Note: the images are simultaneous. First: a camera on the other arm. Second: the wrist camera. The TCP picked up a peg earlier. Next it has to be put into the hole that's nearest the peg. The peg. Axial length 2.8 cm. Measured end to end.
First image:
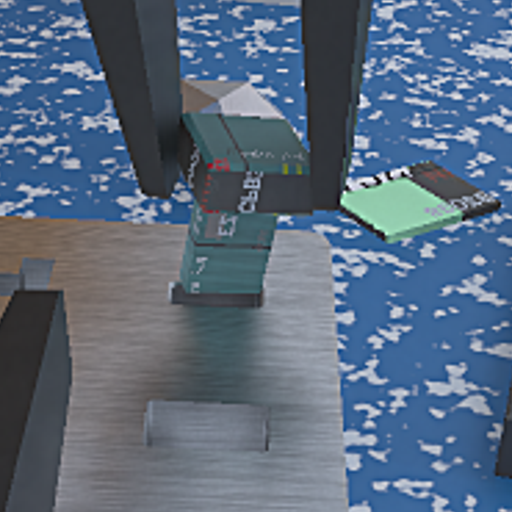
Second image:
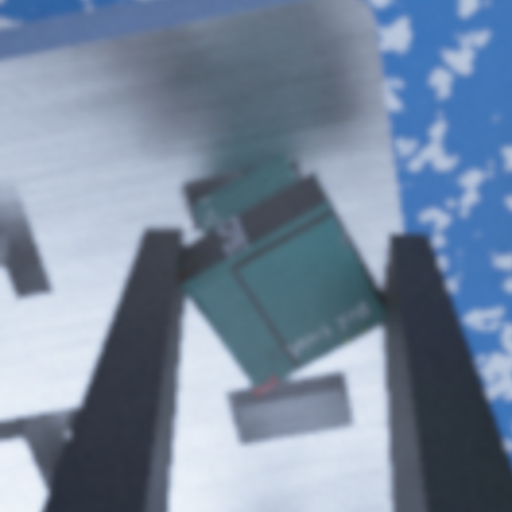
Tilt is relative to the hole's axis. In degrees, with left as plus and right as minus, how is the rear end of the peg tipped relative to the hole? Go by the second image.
-9°
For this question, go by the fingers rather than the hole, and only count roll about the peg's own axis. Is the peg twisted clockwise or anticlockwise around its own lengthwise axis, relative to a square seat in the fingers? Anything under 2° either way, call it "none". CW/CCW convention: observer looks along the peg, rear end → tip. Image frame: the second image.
Anticlockwise
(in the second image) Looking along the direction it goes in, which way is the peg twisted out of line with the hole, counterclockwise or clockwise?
It's twisted 17° counterclockwise out of line.
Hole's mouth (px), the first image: (216, 294)
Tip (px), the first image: (219, 284)
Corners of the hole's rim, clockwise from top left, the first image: (172, 282), (261, 286), (260, 307), (169, 302)
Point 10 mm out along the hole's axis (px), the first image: (217, 244)
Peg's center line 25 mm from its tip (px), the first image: (247, 157)
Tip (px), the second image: (246, 192)
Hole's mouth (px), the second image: (243, 196)
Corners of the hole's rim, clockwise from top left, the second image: (181, 185), (296, 163), (304, 208), (192, 229)
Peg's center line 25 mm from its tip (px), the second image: (287, 291)
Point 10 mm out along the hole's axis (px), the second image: (246, 235)
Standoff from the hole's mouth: 1.3 mm
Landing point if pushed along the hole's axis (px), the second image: (245, 187)
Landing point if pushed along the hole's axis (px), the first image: (219, 290)
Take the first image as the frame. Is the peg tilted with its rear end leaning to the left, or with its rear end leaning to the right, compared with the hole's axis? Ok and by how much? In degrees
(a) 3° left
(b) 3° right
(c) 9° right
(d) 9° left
c
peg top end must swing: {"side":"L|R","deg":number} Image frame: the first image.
{"side":"L","deg":9}
